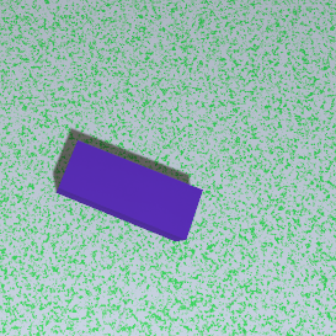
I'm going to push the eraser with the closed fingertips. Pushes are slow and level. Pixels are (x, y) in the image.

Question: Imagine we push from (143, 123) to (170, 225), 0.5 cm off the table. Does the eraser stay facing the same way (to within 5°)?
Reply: No.

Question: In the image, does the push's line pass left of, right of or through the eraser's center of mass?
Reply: Right of it
